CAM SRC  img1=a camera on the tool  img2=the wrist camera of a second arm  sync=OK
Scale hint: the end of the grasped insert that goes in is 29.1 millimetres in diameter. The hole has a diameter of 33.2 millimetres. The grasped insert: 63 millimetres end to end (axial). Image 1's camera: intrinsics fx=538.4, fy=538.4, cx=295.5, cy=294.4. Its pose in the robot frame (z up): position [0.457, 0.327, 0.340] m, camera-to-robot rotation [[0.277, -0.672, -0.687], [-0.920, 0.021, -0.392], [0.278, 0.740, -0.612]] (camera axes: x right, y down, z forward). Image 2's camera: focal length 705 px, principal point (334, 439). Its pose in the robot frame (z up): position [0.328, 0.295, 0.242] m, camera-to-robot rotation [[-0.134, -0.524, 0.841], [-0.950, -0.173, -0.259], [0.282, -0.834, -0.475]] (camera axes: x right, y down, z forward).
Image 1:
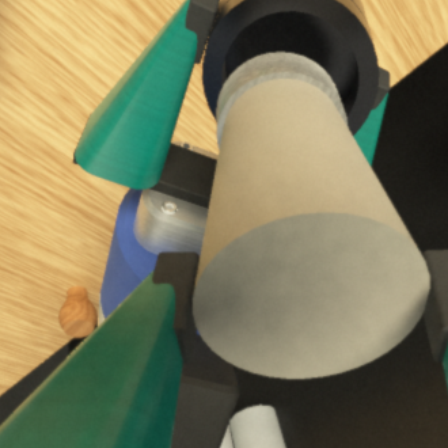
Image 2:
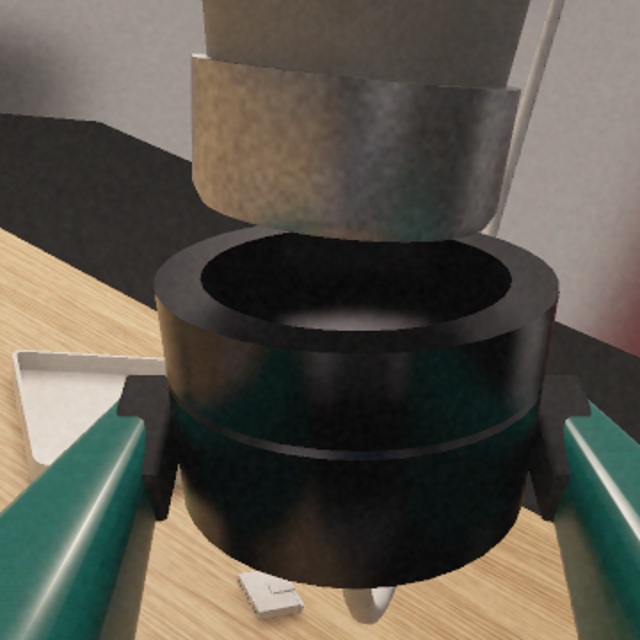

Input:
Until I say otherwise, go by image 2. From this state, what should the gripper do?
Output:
Tilt the grasped insert's back end 5.2° left and 2.6° closer to the camera, pivoting on its tip. Move the grasped insert 4.1 mm farther from the camera. Then slide it straight in.
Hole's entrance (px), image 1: (290, 84)
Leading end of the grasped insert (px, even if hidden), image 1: (278, 112)
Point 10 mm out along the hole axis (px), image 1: (290, 103)
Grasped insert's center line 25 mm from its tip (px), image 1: (288, 170)
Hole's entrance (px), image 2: (355, 269)
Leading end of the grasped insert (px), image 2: (344, 204)
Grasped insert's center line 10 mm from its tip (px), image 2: (355, 90)
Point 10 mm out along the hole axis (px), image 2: (356, 172)
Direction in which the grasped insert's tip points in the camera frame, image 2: [-0.09, 0.87, 0.49]
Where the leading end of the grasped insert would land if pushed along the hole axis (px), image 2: (344, 282)
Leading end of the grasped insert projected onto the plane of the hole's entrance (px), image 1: (279, 97)
